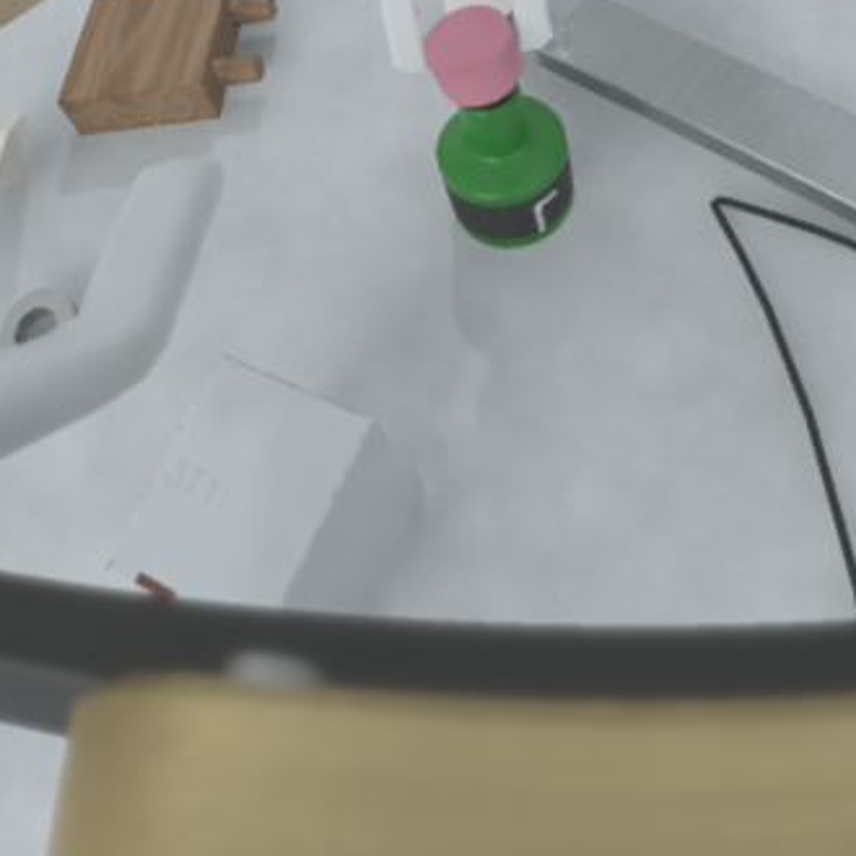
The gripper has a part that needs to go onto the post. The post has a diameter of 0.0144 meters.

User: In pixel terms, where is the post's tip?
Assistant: (487, 88)

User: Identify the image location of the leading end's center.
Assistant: (481, 71)

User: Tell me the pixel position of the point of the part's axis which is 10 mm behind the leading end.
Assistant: (468, 43)

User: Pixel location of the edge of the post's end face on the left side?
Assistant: (455, 96)

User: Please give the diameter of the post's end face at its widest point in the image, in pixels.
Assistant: 65 px

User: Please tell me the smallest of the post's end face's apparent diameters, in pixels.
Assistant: 49 px

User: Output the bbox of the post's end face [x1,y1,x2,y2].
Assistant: [455, 64, 519, 114]

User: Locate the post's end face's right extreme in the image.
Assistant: (518, 81)

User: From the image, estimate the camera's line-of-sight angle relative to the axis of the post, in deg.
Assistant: 41°

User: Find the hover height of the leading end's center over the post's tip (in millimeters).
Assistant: 1.4 mm

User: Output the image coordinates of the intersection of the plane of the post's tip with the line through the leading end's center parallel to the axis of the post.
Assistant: (482, 76)

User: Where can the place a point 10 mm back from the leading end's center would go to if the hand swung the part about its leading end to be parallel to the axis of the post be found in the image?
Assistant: (473, 41)

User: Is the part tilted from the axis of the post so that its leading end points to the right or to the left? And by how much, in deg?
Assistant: Right, 7°

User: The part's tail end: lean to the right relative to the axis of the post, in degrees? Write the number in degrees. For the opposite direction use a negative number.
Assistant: -7

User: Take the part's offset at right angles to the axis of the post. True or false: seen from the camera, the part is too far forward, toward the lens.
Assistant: False

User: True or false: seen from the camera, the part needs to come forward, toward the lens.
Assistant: True
